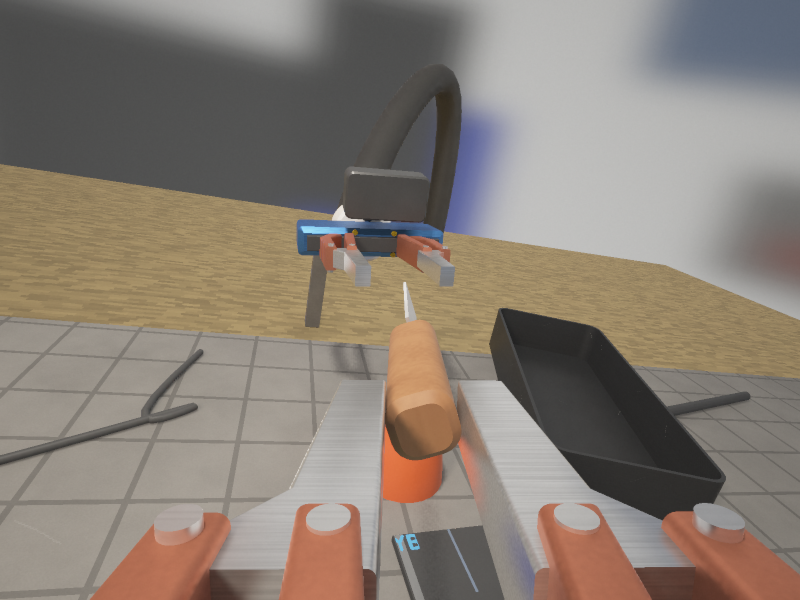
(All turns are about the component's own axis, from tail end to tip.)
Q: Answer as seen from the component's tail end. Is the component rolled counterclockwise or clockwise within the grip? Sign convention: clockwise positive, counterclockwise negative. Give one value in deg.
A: -17

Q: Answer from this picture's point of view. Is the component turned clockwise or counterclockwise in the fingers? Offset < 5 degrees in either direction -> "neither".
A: Counterclockwise

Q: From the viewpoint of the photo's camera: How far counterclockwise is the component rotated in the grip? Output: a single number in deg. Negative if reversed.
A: +17
